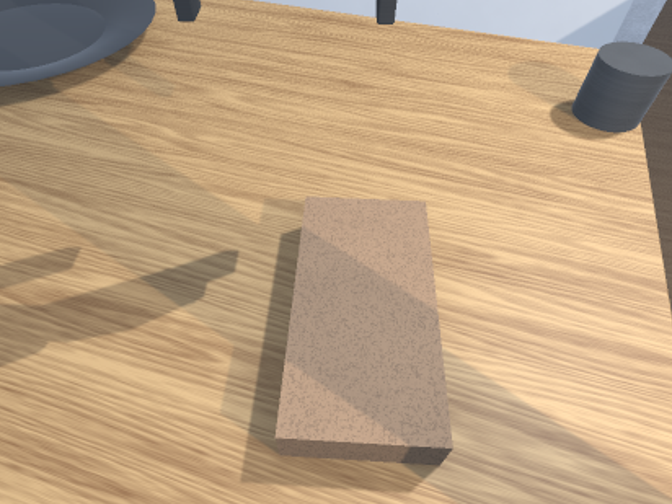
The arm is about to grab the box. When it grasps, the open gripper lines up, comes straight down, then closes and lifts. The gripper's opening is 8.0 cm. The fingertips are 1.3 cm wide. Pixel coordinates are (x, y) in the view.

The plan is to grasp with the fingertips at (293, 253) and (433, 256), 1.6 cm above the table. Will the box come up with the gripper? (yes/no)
yes
